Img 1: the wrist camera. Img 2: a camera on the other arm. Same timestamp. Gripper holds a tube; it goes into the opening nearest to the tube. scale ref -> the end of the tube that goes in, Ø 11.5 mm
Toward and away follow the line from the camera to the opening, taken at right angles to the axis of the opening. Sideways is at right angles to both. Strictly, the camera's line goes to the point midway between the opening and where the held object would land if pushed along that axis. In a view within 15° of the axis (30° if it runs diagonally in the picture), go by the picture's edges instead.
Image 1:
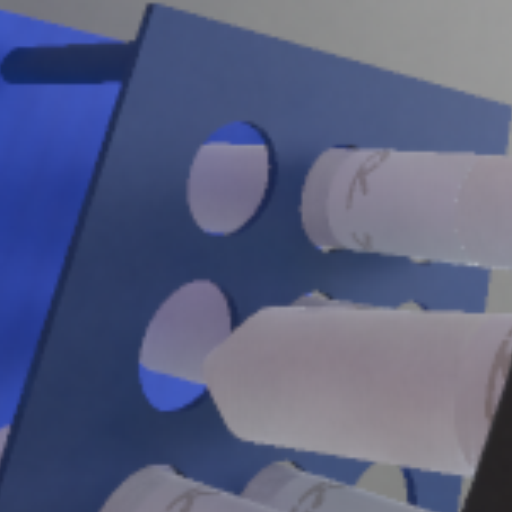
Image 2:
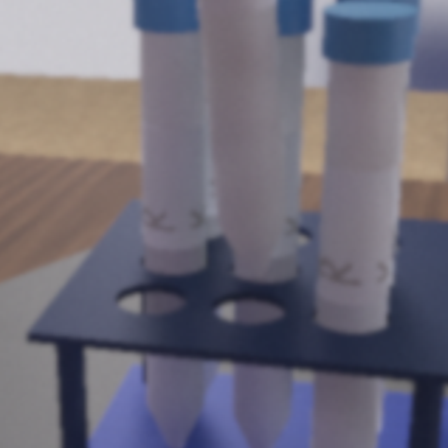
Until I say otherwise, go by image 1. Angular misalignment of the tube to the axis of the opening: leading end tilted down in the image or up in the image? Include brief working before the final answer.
Leading end at (213, 367)
30 mm back along its center line: (388, 383)
If it were straight, that would be at (401, 413)
The difference has a component of 26.3 px up in the image
At about 13.37 px/mm, that's 26.3 / 13.37 = 2.0 mm
Its back end leans asin(2.0 / 30) = 4° that way, so its leading end points down in the image
Final answer: down
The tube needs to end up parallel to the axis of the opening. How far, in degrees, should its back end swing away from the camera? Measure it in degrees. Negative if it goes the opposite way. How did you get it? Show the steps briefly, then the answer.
Leading end at (213, 367)
30 mm back along its center line: (388, 383)
If it were straight, that would be at (401, 413)
The difference has a component of 18.3 px closer to the camera
At about 7.63 px/mm, that's 18.3 / 7.63 = 2.4 mm
Its back end leans asin(2.4 / 30) = 5° that way, so its leading end points farther from the camera
Final answer: 5
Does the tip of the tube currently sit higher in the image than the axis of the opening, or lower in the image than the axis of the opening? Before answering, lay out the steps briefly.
Leading end at (213, 367), opening at (191, 345)
Gap along the axis ≈ 6.9 mm
Pushed straight in, it lands at (177, 358)
Its miss has a component of 16.1 px down in the image
Scale that way ≈ 11.03 px/mm
Offset = 16.1 / 11.03 = 1.5 mm
Final answer: lower
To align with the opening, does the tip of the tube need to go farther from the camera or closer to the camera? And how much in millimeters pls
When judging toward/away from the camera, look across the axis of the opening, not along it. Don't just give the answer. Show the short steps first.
Image 1: leading end at (213, 367), opening at (191, 345)
Image 2: leading end at (256, 273), opening at (249, 307)
Let g be the gap along the axis, d the offset away from image 1's camera, and s the offset downward in image 1
s ≈ 1.5 mm
In image 1 it looks 3.0 mm out along the axis: 0.58 g + 0.81 d - 0.01 s = 3.0
In image 2 it looks 5.6 mm out along the axis: 0.91 g + 0.41 d - 0.12 s = 5.6
Solving: g = 6.9 mm, d = -1.2 mm
Final answer: farther, 1.2 mm
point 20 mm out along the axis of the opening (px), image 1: (301, 370)
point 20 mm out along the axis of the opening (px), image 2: (251, 197)
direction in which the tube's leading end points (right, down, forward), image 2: [0.11, 0.88, 0.46]
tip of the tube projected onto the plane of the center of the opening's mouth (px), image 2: (255, 311)
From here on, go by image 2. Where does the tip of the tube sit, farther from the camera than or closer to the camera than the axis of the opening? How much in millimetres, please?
closer, 1.6 mm
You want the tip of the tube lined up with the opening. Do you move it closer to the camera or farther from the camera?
farther
